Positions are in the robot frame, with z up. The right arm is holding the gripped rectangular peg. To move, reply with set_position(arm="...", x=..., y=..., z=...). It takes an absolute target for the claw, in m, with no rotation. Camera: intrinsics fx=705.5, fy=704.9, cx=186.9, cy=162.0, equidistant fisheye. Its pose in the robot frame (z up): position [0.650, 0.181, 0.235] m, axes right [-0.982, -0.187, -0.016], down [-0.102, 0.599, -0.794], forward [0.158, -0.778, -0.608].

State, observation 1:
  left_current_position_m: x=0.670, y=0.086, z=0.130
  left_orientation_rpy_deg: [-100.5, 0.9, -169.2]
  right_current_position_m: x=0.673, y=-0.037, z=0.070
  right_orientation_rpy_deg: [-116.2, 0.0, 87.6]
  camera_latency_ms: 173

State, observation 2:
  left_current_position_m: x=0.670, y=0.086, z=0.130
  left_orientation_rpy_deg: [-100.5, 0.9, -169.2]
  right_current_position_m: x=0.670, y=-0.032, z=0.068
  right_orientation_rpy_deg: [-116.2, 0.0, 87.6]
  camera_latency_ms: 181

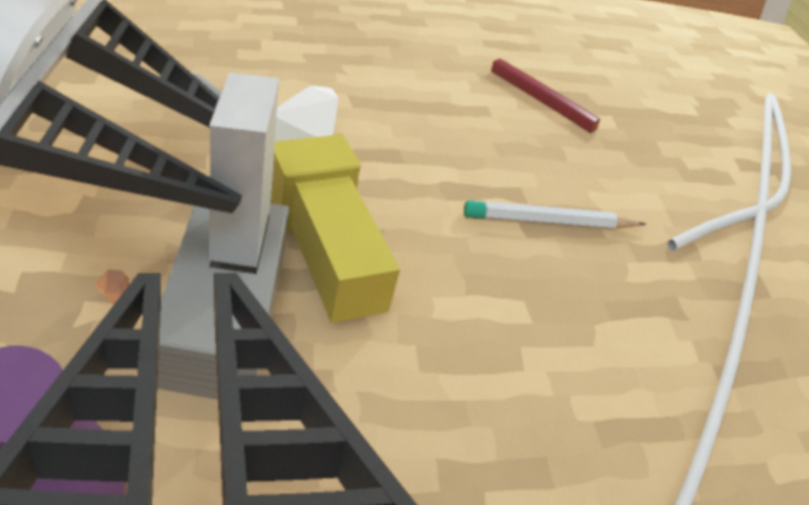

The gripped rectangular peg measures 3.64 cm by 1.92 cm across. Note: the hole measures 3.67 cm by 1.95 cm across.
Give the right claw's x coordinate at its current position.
0.670 m
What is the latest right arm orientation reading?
[-116.2, 0.0, 87.6]
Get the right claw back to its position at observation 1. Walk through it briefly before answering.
Now at x=0.670, y=-0.032, z=0.068
Move by x=0.003, y=-0.005, z=0.002
x: 0.670 + 0.003 = 0.673
y: -0.032 - 0.005 = -0.037
z: 0.068 + 0.002 = 0.070
=> set_position(arm="right", x=0.673, y=-0.037, z=0.070)
